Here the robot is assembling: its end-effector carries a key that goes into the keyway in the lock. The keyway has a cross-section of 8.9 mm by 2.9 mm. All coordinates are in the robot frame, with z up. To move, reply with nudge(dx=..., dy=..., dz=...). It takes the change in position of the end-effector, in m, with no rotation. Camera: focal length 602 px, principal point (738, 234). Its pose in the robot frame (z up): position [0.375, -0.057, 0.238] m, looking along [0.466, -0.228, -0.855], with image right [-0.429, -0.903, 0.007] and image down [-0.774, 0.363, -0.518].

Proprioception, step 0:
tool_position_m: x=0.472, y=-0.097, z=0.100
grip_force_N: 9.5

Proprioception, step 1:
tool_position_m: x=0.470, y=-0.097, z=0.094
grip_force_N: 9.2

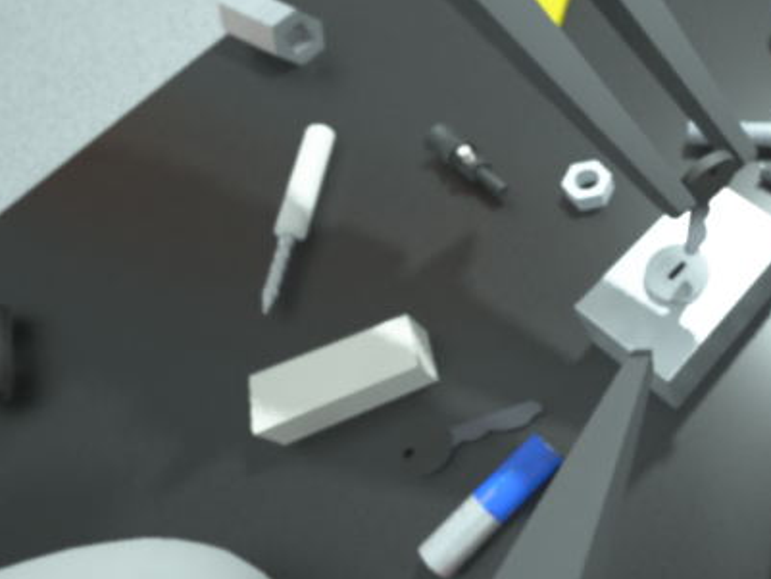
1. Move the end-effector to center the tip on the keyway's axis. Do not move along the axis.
nudge(dx=0.001, dy=0.007, dz=0.000)
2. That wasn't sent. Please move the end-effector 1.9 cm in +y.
nudge(dx=0.000, dy=0.019, dz=0.000)
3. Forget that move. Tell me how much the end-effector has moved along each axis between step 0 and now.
x=-0.002, y=0.000, z=-0.006
